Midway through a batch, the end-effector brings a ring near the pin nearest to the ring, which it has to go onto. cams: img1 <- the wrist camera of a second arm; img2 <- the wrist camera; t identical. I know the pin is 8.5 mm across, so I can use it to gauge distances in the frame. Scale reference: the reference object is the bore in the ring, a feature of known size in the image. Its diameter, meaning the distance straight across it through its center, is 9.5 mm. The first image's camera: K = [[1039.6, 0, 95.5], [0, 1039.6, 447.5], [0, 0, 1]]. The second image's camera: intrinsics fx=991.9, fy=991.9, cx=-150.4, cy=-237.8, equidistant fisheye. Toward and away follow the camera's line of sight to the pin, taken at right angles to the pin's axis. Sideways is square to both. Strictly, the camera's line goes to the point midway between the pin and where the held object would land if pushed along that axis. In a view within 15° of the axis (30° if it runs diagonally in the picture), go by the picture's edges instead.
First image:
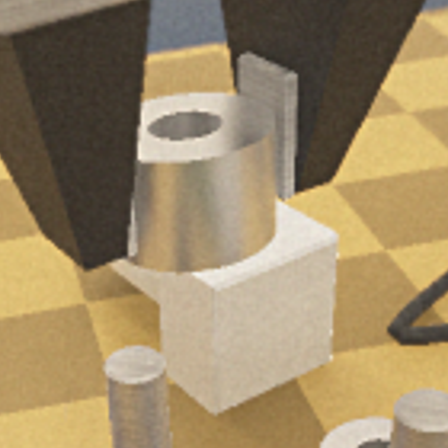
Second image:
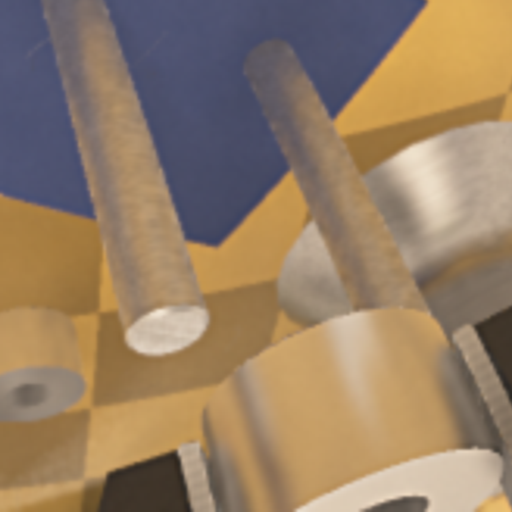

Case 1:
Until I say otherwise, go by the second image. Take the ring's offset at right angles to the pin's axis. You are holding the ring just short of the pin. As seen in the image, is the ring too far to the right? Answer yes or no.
Yes
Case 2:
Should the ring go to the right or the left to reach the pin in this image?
The left
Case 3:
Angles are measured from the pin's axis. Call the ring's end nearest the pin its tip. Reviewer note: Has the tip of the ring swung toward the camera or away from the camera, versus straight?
The tip has swung 3° away from the camera.
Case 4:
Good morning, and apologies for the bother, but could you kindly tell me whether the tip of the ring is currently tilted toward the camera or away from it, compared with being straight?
Away
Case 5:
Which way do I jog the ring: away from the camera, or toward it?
away
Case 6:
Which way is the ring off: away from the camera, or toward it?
toward
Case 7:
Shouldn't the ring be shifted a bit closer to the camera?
No
